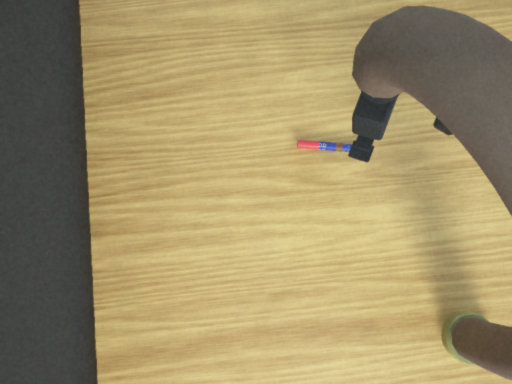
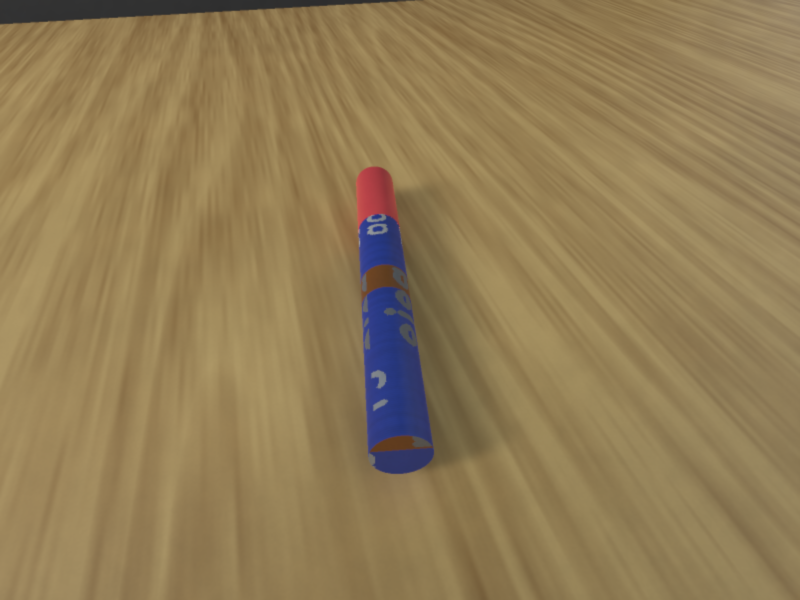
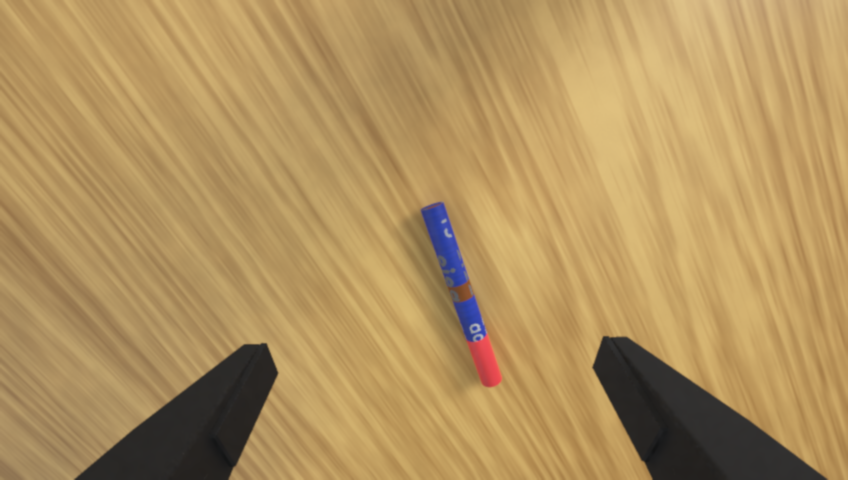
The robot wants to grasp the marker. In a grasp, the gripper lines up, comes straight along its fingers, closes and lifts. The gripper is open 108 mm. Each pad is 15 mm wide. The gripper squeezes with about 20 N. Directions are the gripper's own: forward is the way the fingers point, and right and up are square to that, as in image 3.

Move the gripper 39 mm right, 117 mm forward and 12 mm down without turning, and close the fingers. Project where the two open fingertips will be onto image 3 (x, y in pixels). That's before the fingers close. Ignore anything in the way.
(407, 226) and (570, 221)

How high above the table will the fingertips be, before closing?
7 mm

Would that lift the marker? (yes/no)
yes
